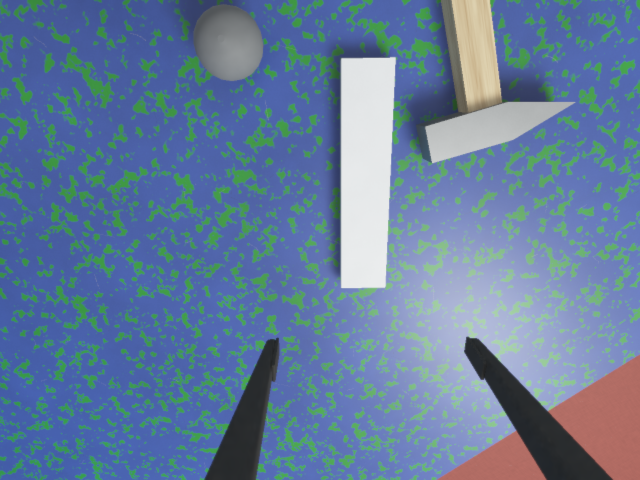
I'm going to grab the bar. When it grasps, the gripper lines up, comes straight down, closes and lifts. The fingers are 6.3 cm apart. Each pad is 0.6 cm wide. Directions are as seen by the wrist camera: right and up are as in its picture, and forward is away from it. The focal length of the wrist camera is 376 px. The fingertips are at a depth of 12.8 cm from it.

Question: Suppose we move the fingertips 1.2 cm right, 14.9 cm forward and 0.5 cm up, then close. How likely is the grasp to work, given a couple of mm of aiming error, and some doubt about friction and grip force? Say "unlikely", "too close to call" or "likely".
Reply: likely

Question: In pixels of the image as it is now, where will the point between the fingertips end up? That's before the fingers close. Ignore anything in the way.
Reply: (360, 281)

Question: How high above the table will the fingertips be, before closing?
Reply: 0.5 cm

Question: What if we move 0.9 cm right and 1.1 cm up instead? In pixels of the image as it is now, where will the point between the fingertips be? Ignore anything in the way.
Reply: (399, 312)

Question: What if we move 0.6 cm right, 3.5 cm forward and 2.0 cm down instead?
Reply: (373, 368)
